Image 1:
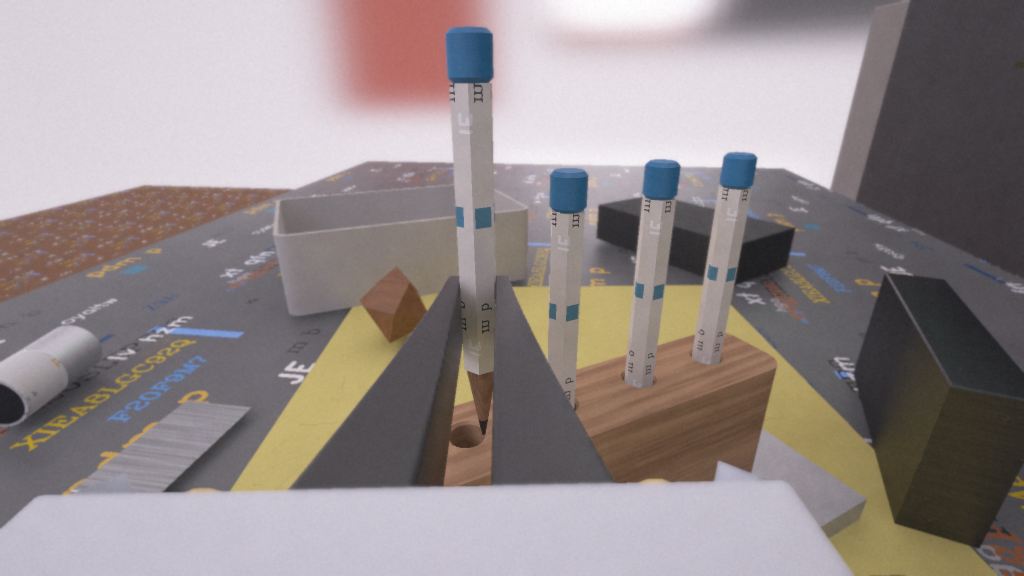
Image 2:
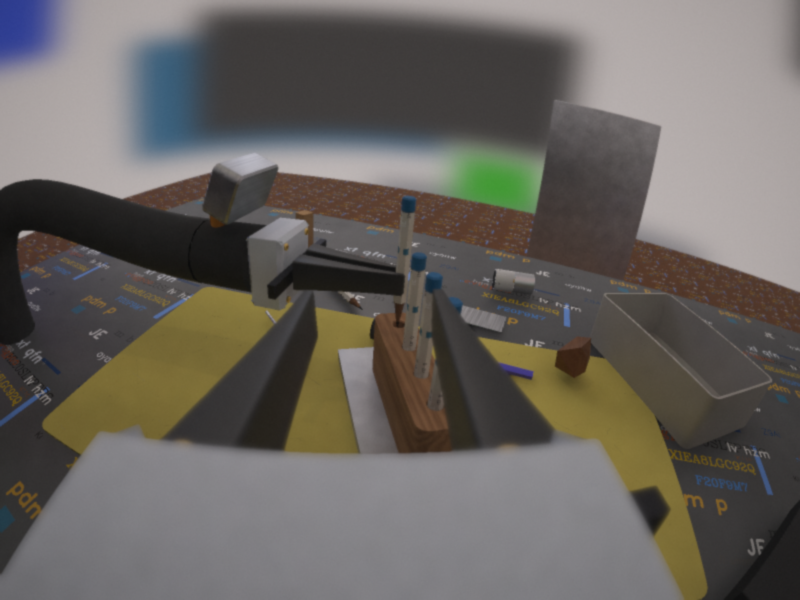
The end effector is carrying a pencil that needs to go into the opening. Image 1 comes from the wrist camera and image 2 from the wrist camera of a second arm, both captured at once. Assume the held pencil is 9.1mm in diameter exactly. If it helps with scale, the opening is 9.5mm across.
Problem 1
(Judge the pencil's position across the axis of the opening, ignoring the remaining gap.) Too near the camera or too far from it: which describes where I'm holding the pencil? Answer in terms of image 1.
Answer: Too near the camera.

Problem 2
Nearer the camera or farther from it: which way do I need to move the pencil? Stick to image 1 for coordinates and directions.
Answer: Farther from it.

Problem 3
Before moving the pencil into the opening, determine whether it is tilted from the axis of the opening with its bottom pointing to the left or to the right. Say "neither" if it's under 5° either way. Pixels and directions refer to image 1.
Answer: neither

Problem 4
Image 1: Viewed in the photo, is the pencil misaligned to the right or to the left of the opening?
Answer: Right

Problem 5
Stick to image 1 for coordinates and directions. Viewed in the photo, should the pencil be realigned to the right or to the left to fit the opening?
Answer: Left
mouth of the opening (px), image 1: (467, 433)
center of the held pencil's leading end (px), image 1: (483, 434)
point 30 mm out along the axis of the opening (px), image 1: (462, 334)
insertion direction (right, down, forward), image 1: [0.00, 0.92, 0.39]
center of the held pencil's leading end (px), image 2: (397, 326)
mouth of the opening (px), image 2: (398, 324)
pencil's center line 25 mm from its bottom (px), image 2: (400, 296)
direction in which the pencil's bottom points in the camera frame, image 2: [-0.08, 0.88, 0.47]
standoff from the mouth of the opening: 0.2 mm
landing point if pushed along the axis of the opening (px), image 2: (397, 327)
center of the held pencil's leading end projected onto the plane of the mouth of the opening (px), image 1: (483, 434)

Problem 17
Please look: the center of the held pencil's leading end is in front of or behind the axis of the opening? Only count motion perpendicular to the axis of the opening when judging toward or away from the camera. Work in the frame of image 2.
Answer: in front
